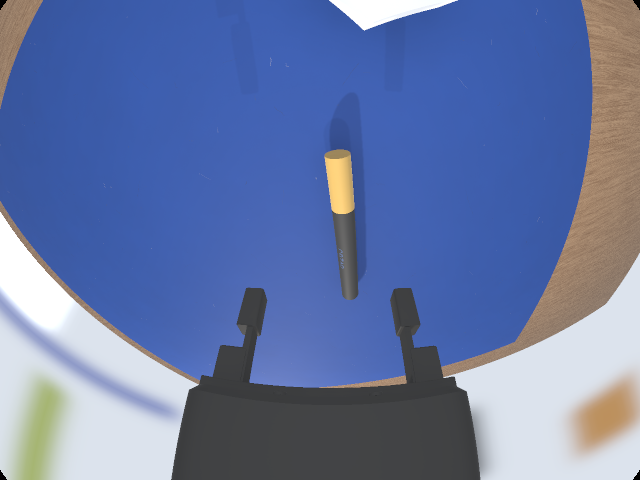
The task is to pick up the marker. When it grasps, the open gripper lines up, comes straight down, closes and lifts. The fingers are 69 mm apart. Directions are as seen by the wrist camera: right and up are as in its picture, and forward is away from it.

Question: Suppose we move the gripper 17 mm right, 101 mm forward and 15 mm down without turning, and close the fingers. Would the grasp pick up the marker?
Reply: Yes

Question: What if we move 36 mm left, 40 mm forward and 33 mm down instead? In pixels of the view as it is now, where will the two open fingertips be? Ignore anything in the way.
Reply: (232, 323) and (323, 328)

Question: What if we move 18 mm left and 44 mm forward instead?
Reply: (255, 280) and (349, 282)

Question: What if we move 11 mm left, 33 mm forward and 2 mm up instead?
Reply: (260, 281) and (362, 281)
